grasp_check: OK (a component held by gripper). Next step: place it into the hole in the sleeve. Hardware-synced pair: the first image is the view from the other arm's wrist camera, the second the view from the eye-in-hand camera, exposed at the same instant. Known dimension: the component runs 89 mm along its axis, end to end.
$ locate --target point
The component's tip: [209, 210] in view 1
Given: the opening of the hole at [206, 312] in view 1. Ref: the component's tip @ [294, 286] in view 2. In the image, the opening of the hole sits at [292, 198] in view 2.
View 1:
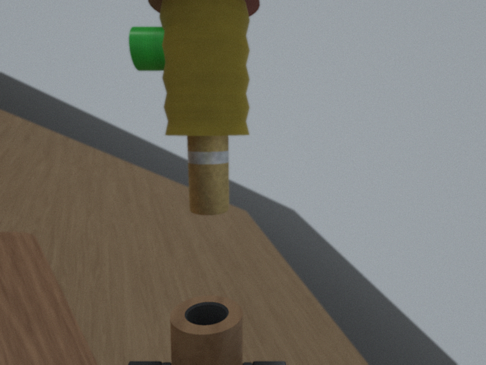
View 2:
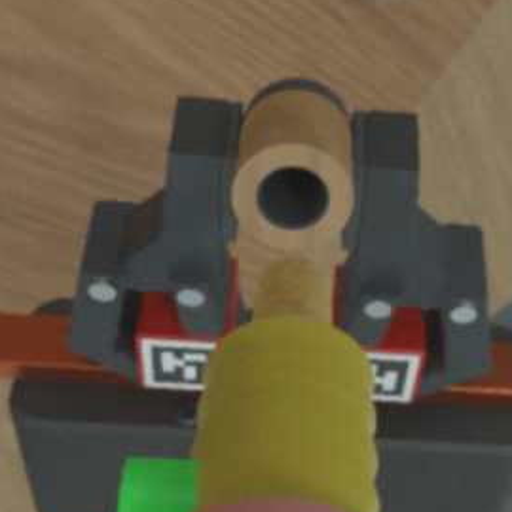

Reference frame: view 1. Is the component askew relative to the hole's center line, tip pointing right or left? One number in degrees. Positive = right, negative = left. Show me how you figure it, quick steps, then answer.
Tip at [209, 210]
30 mm back along its center line: [206, 79]
If it were straight, that would be at [208, 81]
The difference has a component of 1.3 px left
At about 4.45 px/mm, that's 1.3 / 4.45 = 0.3 mm
Its rear end leans asin(0.3 / 30) = 1° that way, so its tip points right
Answer: 1

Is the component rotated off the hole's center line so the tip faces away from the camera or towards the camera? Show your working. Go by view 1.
Tip at [209, 210]
30 mm back along its center line: [206, 79]
If it were straight, that would be at [208, 81]
The difference has a component of 2.0 px towards the camera
At about 1.01 px/mm, that's 2.0 / 1.01 = 2.0 mm
Its rear end leans asin(2.0 / 30) = 4° that way, so its tip points away from the camera
Answer: away

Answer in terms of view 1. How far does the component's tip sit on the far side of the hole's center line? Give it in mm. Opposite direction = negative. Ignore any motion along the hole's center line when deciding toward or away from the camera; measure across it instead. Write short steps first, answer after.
View 1: tip at [209, 210], hole at [206, 312]
View 2: tip at [294, 286], hole at [292, 198]
Let g be the gap along the axis, d the offset away from view 1's camera, and s the offset to the right in view 1
s ≈ 1.0 mm
In view 1 it looks 22.6 mm out along the axis: 0.87 g + 0.49 d = 22.6
In view 2 it looks 10.9 mm out along the axis: 0.49 g - 0.87 d - 0.1 s = 10.9
Solving: g = 25.1 mm, d = 1.5 mm
Answer: 1.5

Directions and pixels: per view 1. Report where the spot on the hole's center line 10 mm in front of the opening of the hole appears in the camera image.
[206, 273]

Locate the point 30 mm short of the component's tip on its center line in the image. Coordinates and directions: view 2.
[284, 463]

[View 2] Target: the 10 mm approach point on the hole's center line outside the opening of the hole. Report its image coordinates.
[290, 234]

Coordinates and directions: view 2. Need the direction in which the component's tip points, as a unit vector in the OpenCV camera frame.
[-0.01, -0.58, 0.81]

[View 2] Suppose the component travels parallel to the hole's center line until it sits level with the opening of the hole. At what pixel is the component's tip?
[298, 189]

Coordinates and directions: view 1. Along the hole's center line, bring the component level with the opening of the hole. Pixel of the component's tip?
[210, 309]
